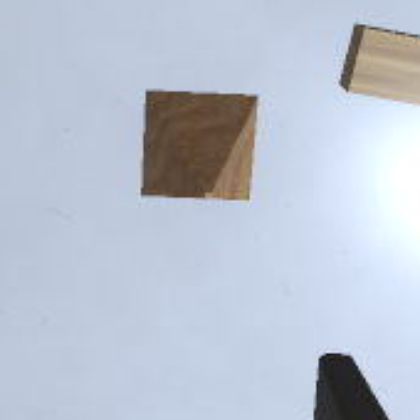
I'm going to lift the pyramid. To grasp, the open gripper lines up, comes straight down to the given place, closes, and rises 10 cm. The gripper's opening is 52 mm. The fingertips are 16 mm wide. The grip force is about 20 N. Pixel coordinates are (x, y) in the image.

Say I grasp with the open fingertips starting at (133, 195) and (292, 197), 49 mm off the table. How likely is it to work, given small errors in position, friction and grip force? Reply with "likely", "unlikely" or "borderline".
likely
